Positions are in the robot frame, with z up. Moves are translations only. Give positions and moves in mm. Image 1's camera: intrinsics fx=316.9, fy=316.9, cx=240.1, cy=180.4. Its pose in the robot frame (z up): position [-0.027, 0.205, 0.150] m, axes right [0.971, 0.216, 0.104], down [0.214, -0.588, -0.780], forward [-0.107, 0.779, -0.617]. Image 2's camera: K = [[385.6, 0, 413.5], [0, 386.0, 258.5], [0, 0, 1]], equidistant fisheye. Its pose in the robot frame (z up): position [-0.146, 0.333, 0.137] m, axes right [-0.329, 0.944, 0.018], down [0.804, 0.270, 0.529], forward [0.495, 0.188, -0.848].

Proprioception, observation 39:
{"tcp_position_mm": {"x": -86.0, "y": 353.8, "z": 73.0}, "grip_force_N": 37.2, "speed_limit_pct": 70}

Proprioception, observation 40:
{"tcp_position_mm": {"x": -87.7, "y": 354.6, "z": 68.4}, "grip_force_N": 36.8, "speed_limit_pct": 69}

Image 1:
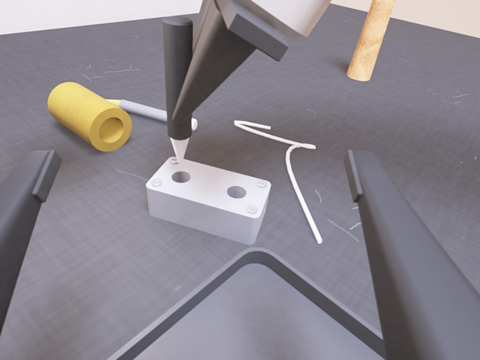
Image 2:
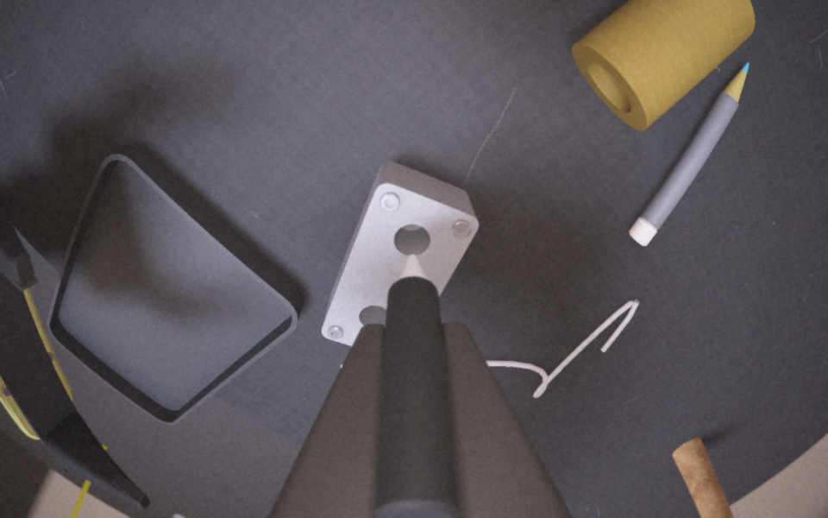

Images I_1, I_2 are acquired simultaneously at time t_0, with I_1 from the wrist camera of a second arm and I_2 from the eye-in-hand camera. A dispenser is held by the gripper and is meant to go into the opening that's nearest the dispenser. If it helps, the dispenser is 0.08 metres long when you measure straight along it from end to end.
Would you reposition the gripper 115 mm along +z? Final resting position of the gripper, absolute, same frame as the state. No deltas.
{"x": -87.7, "y": 354.6, "z": 183.4}
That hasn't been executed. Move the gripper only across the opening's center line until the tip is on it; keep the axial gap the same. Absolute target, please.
{"x": -87.3, "y": 354.7, "z": 68.4}
